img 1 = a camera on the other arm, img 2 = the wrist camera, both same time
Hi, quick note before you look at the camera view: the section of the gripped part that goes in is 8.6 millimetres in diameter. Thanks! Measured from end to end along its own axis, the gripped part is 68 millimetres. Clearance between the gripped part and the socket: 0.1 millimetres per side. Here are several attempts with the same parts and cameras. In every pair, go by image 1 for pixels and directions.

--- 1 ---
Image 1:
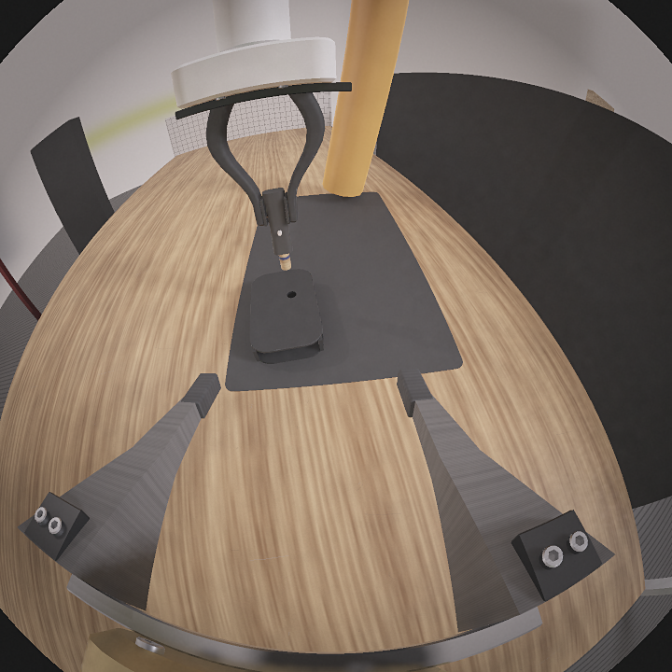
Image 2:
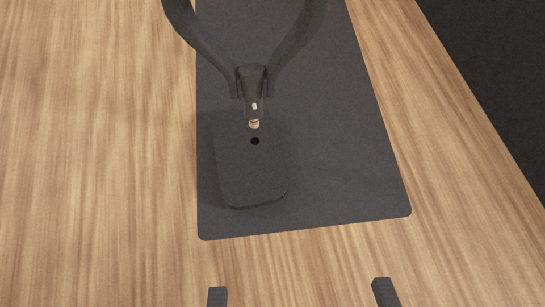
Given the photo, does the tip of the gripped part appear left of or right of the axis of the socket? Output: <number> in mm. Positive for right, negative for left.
0.0
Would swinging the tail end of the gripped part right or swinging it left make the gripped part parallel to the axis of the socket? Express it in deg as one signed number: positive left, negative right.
0
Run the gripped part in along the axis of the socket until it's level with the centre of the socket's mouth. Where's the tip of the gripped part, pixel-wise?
(291, 294)
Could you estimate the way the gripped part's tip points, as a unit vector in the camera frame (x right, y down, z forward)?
[0.03, 0.61, 0.79]
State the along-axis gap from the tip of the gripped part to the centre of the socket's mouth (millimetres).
31.7 mm

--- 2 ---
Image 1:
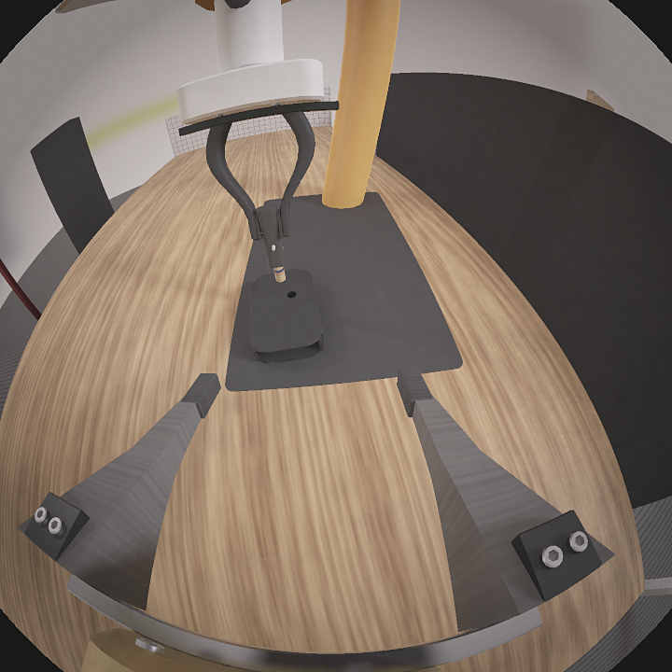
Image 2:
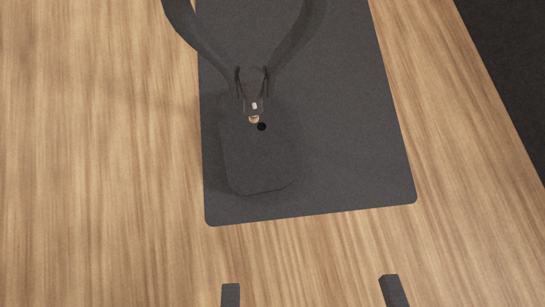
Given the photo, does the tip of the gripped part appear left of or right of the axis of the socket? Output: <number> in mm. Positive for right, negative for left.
-6.6
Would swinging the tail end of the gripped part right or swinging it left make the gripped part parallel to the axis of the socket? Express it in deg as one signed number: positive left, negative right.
0
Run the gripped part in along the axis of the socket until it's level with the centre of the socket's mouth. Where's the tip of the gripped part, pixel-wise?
(284, 295)
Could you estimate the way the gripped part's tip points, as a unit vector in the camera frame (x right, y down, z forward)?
[0.03, 0.61, 0.79]
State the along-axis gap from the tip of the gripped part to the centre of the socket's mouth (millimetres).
19.2 mm
